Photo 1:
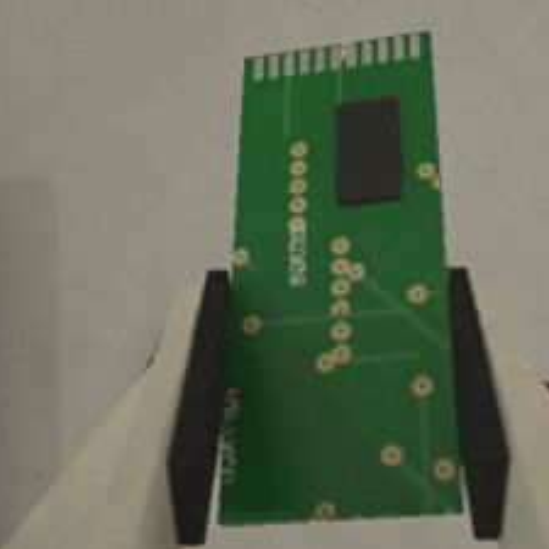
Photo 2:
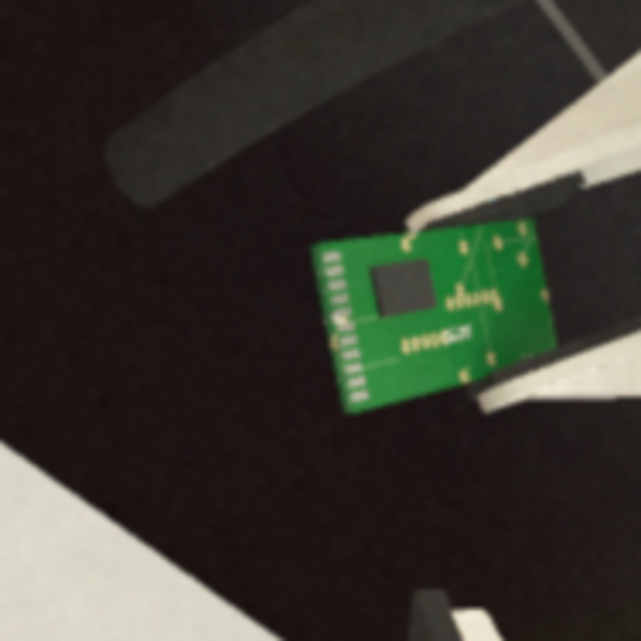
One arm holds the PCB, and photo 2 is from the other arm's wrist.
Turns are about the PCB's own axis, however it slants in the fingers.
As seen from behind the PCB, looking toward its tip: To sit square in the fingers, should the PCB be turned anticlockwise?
No
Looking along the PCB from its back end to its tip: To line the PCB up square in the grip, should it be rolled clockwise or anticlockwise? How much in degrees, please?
Clockwise, 13°
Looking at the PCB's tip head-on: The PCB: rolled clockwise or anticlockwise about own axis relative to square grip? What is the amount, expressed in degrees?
Clockwise, 13°
